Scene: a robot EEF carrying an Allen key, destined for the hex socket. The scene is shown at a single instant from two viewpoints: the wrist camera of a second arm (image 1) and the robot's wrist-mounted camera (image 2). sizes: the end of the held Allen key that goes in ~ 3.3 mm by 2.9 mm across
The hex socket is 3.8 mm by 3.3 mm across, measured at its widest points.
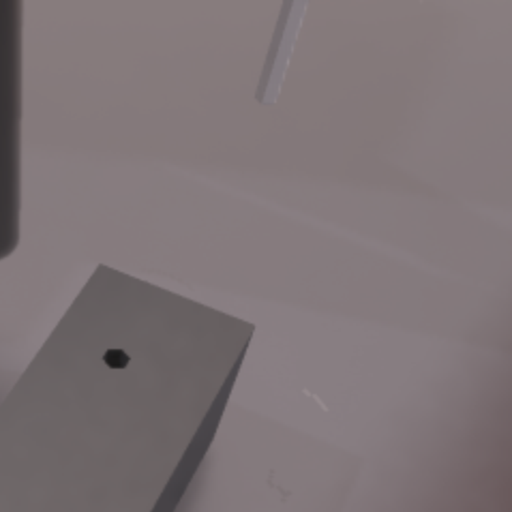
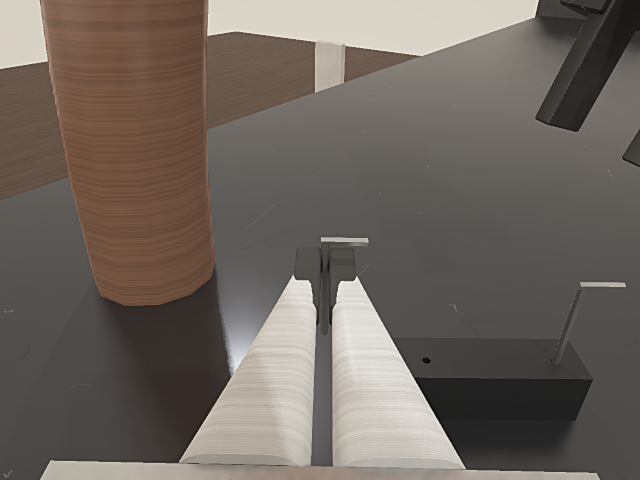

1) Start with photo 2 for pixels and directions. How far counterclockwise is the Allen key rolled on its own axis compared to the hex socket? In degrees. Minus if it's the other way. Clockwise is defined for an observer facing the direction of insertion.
-1
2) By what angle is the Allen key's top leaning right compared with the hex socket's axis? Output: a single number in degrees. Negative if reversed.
0
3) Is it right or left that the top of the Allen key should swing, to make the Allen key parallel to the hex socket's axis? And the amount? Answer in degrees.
0°
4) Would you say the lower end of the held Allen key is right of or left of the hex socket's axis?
left
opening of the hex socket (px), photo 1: (116, 358)
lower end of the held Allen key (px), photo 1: (265, 99)
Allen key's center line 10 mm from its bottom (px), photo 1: (285, 33)
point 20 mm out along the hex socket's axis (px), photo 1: (143, 243)
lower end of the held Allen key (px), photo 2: (323, 332)
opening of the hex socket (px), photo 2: (426, 360)
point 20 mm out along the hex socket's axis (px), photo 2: (432, 323)
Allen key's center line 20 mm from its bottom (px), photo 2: (324, 292)
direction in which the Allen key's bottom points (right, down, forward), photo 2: [-0.01, 0.86, 0.52]
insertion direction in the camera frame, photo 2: [-0.01, 0.86, 0.52]
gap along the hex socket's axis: 13.5 mm
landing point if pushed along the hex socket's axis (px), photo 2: (323, 357)
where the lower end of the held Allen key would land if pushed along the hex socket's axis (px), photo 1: (241, 177)
